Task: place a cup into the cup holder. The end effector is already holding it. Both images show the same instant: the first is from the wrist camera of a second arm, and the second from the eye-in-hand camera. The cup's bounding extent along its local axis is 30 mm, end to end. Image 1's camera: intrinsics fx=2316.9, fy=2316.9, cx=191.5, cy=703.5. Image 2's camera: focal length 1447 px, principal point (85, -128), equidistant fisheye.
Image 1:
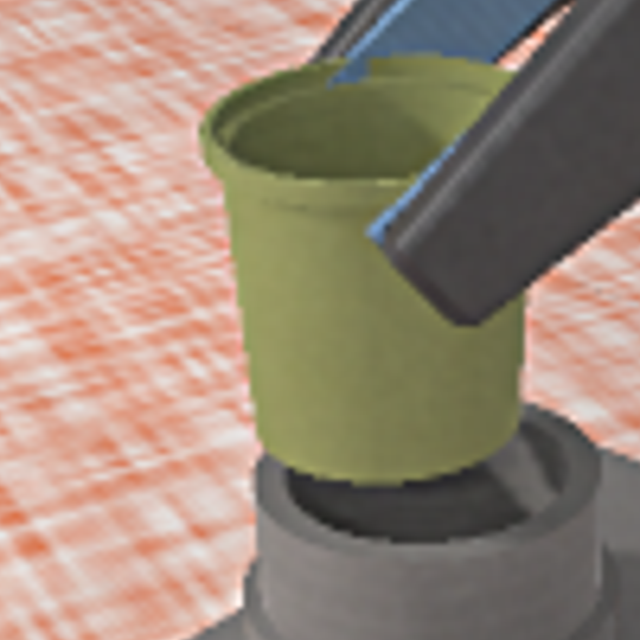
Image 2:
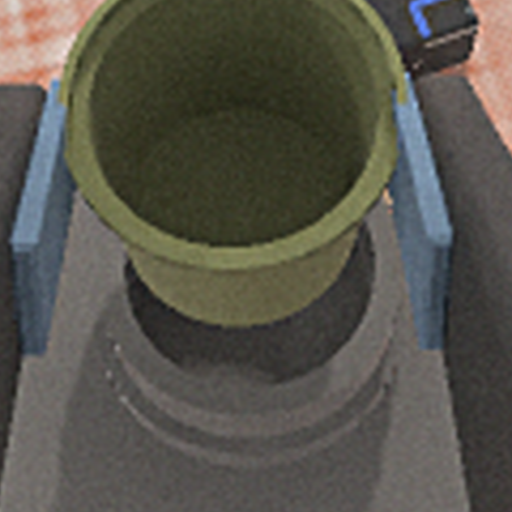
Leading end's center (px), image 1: (386, 416)
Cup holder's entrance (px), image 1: (425, 470)
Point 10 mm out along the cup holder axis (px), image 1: (423, 379)
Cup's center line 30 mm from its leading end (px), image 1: (374, 119)
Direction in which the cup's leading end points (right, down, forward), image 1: [0.08, 0.82, 0.57]
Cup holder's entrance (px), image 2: (249, 266)
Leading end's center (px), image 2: (239, 212)
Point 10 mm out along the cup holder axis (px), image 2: (248, 238)
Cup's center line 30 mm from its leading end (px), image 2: (232, 101)
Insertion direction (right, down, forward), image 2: [0.12, 0.54, 0.83]
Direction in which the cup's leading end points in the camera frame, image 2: [0.12, 0.54, 0.83]
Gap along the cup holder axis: 7 mm
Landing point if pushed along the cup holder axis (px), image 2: (240, 233)
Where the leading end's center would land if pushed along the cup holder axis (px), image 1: (389, 480)
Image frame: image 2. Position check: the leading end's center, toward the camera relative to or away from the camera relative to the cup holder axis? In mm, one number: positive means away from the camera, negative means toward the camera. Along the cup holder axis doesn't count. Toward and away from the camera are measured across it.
+4
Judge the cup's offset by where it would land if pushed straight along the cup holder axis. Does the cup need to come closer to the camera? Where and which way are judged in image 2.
Yes.
